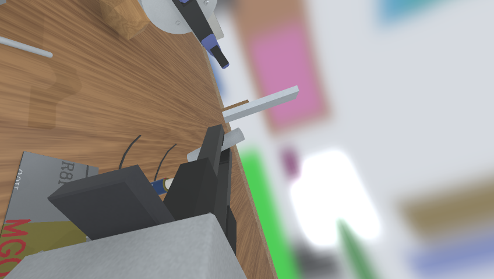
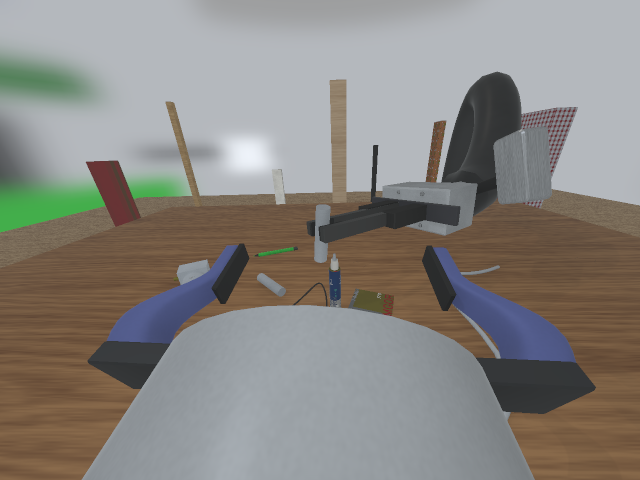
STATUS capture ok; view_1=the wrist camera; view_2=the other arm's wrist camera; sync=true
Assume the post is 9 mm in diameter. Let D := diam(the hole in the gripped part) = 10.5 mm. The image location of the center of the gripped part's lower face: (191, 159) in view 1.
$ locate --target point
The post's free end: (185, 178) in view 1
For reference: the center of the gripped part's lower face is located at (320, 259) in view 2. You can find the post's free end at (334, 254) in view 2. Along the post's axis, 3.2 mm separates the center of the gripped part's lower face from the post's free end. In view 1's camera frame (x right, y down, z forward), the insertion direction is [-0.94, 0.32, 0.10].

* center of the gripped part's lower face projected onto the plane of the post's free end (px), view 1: (188, 160)
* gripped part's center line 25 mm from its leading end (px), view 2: (321, 238)

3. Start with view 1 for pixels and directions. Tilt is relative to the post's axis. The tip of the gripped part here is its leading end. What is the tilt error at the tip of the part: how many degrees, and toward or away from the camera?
5° away from the camera

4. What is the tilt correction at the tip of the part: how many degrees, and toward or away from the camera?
5° toward the camera
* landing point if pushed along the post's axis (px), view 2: (320, 261)
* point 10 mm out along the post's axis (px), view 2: (334, 245)

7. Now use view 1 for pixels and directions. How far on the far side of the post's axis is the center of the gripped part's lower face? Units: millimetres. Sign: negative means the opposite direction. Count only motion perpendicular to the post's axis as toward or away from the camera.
15
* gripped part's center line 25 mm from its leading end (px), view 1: (212, 148)
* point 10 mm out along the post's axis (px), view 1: (195, 175)

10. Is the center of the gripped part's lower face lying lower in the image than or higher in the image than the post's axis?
higher

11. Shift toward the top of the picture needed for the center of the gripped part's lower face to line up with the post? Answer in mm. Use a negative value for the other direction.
-16

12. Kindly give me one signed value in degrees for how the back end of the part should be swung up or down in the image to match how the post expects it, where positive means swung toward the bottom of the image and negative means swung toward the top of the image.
+8°
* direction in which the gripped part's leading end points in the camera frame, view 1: [-0.88, 0.44, 0.19]
